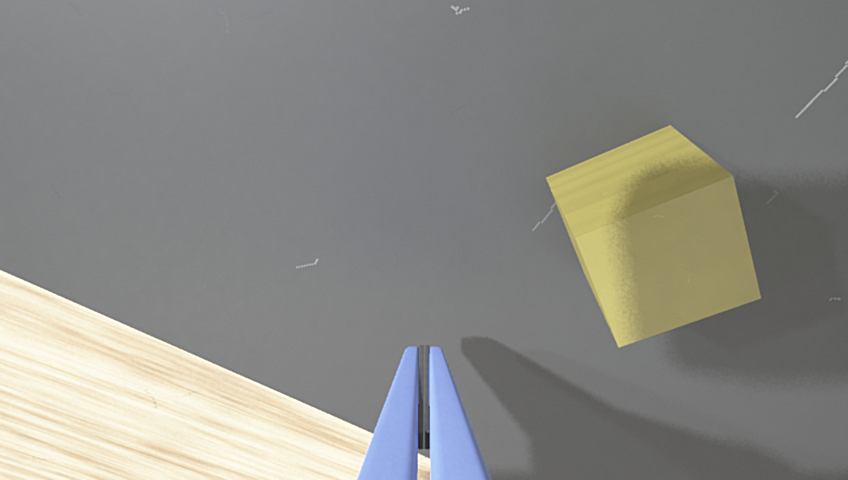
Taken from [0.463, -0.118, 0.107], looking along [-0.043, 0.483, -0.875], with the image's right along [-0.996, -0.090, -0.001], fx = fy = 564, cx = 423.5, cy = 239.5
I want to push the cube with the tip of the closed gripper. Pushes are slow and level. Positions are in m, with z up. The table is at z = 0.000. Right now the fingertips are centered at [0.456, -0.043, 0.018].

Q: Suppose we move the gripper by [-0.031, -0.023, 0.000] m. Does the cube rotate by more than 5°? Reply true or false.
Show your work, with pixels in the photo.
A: The push goes from [424, 353] to [603, 269].
In the photo, it goes mostly right.
The center of mass is at [645, 233]. Projected to the push's height, it's at [655, 247].
The push's line passes through the center of mass.
Pushing right, through the center of mass, slides it with almost no turn.
Answer: false

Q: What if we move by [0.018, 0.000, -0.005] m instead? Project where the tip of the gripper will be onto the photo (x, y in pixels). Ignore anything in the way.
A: [340, 332]

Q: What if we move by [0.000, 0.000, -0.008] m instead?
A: [424, 329]

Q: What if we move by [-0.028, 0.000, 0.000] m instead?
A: [559, 362]

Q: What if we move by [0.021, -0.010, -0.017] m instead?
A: [331, 261]
